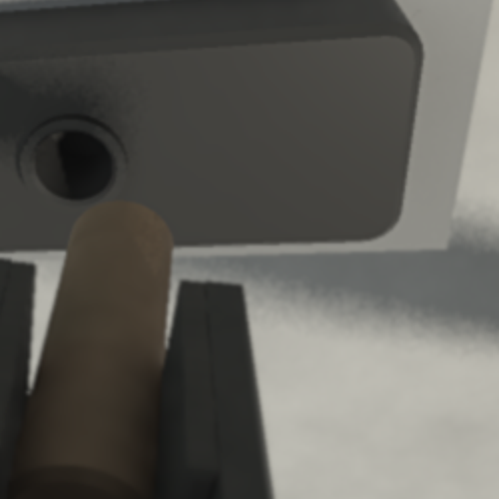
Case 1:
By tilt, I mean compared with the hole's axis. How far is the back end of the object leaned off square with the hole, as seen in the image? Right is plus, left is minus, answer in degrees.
-2°
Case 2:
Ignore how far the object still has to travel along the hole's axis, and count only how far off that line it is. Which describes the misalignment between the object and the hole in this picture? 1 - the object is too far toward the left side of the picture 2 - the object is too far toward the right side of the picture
2
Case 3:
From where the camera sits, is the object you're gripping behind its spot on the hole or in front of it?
In front
